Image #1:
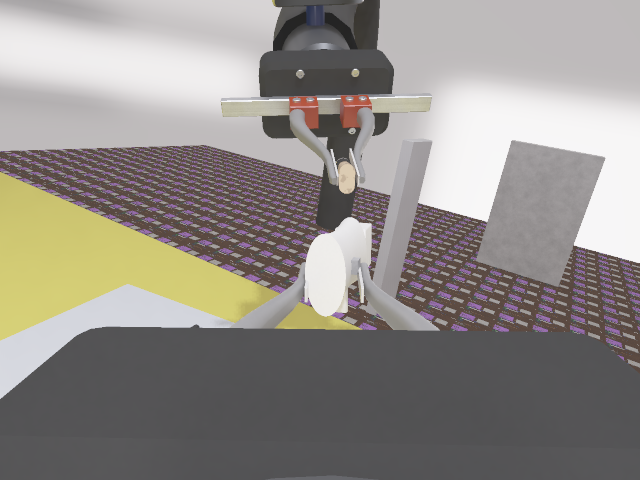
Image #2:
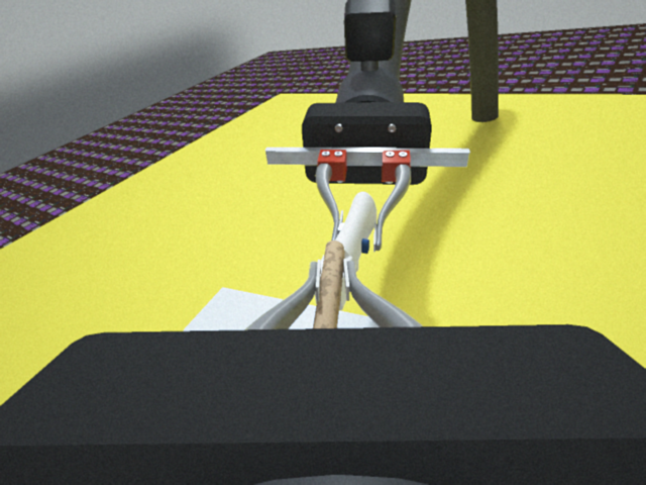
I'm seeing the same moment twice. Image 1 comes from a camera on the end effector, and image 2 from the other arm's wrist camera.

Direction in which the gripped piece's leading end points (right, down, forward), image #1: [0.27, -0.18, 0.95]
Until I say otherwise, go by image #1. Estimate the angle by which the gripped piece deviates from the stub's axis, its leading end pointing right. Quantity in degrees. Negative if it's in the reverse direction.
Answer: 14
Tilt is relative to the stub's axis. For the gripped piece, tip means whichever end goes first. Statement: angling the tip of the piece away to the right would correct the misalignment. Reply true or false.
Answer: false
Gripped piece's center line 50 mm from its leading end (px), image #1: x=330, y=270
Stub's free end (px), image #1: x=347, y=179
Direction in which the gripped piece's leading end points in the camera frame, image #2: [-0.34, 0.66, -0.67]
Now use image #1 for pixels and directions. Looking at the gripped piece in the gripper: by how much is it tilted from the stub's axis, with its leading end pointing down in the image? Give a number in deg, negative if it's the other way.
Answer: 1
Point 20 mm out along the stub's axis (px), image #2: x=339, y=219
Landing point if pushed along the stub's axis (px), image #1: x=356, y=241
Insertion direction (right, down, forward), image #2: [-0.11, 0.68, -0.73]
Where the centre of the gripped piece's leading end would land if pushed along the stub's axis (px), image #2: x=326, y=300
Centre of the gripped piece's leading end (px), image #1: x=357, y=243
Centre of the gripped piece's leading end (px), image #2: x=327, y=294
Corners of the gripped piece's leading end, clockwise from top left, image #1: x=343, y=222, x=371, y=223, x=370, y=264, x=343, y=262
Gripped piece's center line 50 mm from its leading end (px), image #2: x=360, y=223
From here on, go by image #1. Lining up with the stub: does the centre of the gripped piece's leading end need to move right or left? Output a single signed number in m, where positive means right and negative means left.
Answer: -0.0049
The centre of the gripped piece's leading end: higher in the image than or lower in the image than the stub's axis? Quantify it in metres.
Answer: Lower, 0.0291 m
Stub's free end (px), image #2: x=335, y=252
